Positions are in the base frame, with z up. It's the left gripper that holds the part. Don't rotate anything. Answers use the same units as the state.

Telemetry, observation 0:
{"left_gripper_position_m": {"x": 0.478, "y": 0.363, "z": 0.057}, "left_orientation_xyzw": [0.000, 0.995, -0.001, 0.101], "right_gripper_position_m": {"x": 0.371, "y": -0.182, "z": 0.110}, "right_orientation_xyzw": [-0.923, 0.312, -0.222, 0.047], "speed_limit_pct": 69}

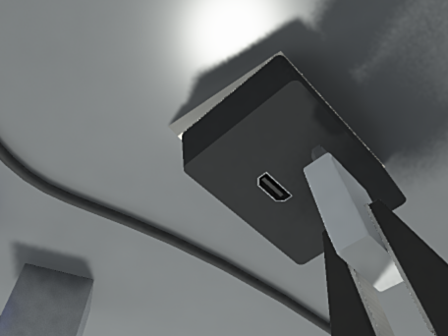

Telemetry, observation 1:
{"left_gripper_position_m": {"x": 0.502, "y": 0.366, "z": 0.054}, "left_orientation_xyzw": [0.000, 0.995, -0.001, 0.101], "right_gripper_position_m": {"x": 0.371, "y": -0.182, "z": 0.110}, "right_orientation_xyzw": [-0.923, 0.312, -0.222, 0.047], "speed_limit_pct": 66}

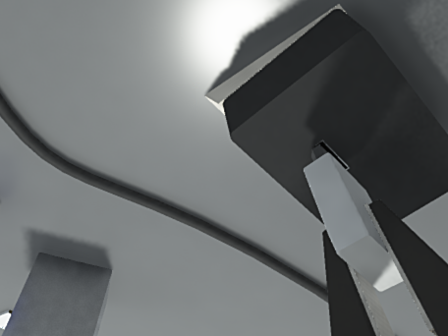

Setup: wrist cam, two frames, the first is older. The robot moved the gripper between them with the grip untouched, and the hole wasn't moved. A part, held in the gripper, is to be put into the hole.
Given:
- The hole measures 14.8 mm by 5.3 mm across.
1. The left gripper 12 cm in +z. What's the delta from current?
{"x": 0.000, "y": 0.000, "z": 0.120}

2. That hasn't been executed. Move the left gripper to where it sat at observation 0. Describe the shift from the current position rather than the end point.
{"x": -0.024, "y": -0.003, "z": 0.003}
